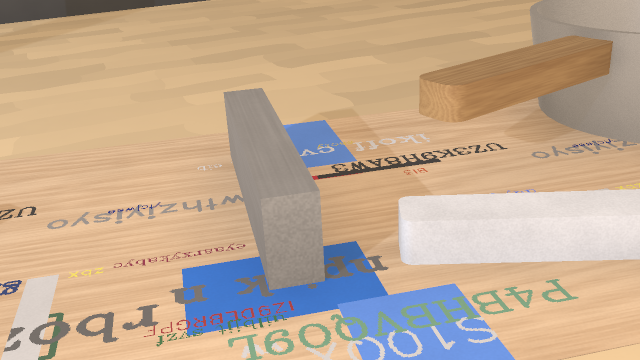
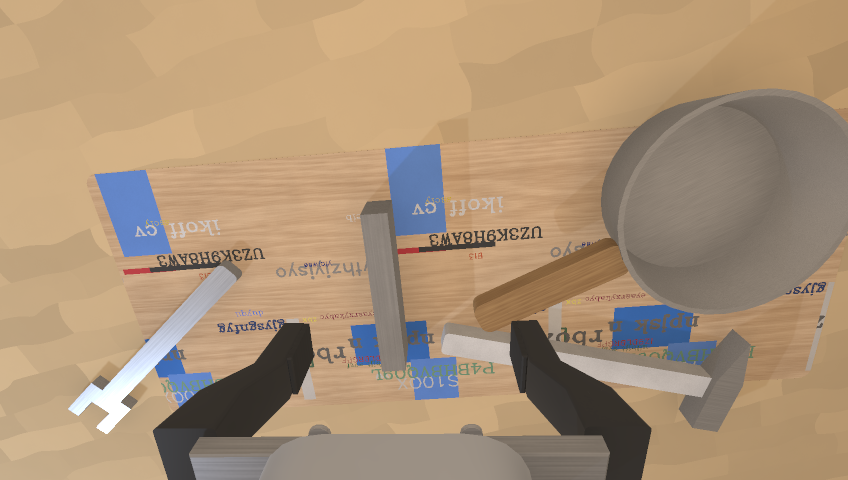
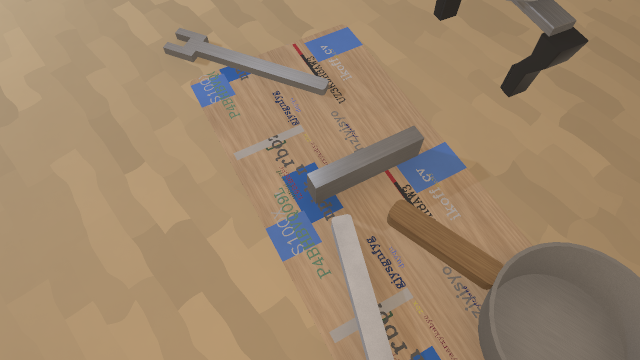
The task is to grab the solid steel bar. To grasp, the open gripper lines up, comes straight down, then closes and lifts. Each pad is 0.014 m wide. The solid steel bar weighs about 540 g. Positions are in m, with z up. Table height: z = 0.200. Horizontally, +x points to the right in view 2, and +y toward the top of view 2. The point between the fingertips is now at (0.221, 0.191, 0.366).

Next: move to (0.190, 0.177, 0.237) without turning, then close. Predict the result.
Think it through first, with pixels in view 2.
Open fingertips: (318, 242) and (427, 241)
Their height above the table: 0.037 m
Way in: clear.
Between the pads: nothing. They close 0.005 m short of it.
Answer: The fingers miss it, and close on air.
